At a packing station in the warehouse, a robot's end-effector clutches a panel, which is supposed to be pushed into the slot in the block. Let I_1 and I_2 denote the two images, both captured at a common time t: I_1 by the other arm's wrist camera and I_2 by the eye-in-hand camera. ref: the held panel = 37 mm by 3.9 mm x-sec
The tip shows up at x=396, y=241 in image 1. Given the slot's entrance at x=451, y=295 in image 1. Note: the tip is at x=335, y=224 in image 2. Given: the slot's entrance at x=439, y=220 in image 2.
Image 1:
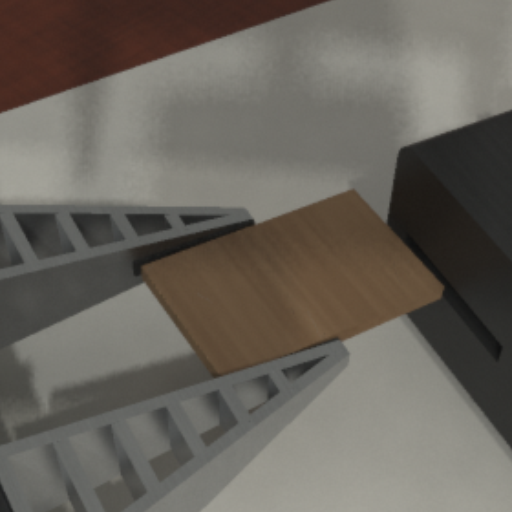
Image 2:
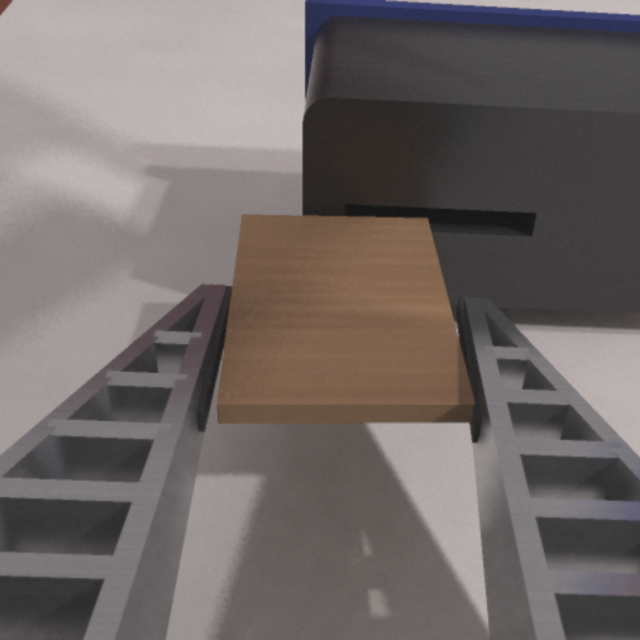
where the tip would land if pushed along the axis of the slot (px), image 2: x=335, y=220
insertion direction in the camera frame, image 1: [0.87, -0.38, 0.32]
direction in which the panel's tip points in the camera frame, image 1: [0.83, -0.39, 0.39]

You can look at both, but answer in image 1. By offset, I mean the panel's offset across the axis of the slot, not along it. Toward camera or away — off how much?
13.3 mm away from the camera.

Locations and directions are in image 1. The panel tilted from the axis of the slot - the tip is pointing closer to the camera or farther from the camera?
farther
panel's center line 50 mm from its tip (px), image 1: x=214, y=314

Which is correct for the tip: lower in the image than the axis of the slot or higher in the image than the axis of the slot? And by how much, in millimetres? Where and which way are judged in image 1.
higher, 16.3 mm

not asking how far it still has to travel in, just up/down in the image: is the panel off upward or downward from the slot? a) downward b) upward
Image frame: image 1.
b
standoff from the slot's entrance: 1.4 mm
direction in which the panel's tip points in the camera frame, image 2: [-0.08, -0.58, 0.81]
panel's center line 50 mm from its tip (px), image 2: x=345, y=378
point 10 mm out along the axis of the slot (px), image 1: x=414, y=310
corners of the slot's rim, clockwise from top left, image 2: x=344, y=203, x=536, y=212, x=532, y=236, x=343, y=228
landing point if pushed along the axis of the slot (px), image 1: x=401, y=239
